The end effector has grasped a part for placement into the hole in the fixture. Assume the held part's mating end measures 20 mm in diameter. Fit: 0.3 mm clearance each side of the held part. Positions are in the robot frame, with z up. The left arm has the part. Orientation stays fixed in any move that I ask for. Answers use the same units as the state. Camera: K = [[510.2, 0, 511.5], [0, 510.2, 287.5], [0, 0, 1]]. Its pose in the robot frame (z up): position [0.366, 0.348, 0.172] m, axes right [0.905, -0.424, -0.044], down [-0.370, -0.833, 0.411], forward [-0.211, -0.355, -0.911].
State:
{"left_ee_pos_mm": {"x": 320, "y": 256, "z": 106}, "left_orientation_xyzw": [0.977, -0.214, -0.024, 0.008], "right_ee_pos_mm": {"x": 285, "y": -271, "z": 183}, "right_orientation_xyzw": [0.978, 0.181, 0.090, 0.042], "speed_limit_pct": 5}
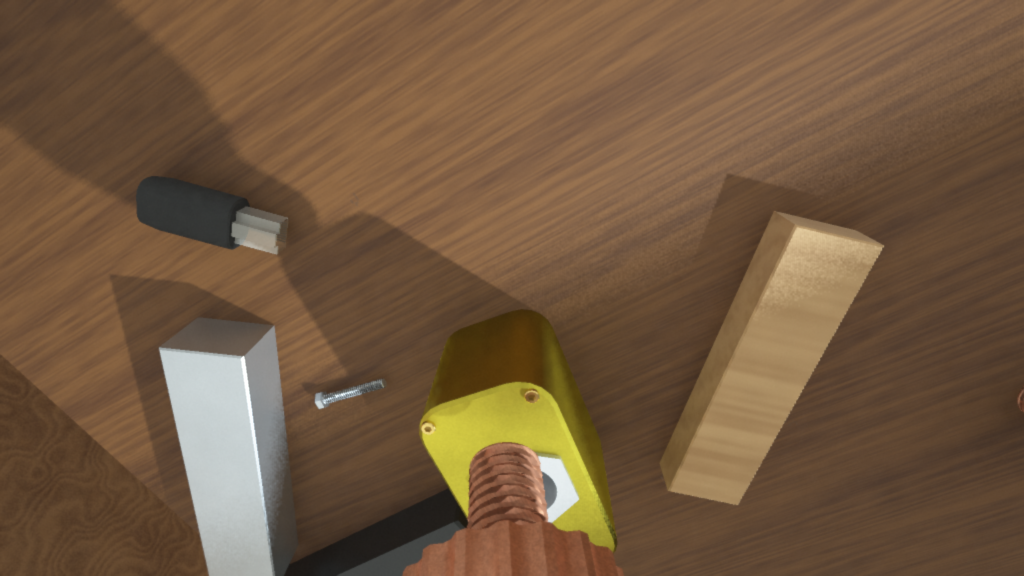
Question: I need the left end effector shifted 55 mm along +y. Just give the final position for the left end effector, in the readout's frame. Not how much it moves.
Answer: {"x": 320, "y": 311, "z": 106}
